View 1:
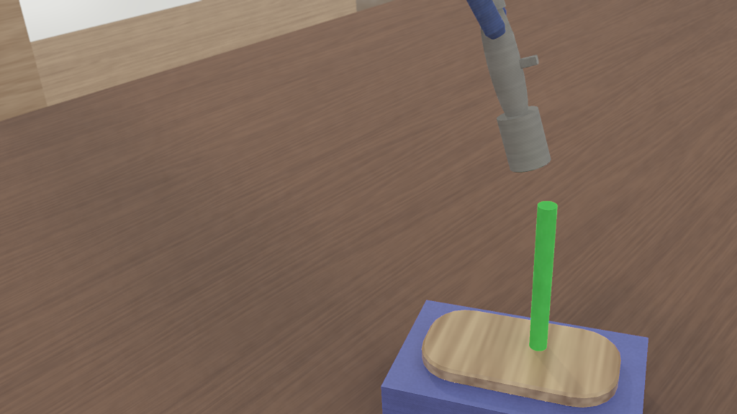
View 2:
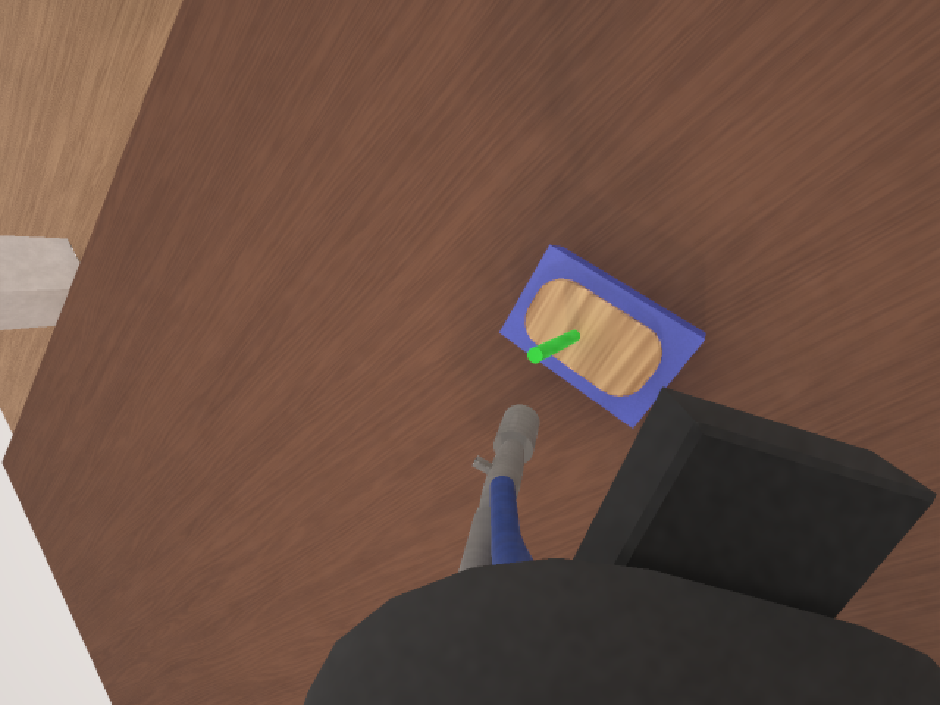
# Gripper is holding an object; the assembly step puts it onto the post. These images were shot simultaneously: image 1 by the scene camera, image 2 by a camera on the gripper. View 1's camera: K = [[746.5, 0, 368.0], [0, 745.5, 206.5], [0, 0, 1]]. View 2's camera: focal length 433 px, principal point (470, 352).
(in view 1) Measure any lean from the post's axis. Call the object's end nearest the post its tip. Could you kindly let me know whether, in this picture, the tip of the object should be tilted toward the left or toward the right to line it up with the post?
The tip should be tilted toward the left.
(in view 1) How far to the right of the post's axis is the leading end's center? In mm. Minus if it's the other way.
-5.2
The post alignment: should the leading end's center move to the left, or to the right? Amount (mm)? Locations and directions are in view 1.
right, 5.2 mm
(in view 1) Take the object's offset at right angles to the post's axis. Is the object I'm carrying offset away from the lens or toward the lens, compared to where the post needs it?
It's offset away from the lens.
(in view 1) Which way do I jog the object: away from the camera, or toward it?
toward
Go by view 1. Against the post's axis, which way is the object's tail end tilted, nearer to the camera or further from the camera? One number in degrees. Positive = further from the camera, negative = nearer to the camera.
+7
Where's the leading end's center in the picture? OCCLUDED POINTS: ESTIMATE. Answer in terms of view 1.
(530, 165)
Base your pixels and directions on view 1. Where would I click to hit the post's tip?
(547, 205)
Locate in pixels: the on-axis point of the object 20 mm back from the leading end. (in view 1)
(513, 99)
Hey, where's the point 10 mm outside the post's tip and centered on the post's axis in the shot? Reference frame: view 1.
(549, 171)
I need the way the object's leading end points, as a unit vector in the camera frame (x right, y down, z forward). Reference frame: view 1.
[0.30, 0.91, 0.28]
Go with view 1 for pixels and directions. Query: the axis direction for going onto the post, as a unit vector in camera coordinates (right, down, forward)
[0.05, 0.89, 0.46]
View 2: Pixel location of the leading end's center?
(521, 420)
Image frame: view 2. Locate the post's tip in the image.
(534, 355)
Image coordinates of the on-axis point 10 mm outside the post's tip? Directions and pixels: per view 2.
(523, 361)
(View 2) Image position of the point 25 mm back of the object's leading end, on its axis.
(507, 467)
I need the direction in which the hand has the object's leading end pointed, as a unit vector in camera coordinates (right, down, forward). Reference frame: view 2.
[0.26, -0.39, 0.89]
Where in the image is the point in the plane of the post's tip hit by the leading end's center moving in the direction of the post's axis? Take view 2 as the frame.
(523, 418)
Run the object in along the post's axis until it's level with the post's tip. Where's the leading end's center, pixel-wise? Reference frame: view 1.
(530, 170)
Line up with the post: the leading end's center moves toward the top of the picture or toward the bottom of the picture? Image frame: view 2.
up
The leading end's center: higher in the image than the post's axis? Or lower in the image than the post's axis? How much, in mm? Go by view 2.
lower, 21.6 mm
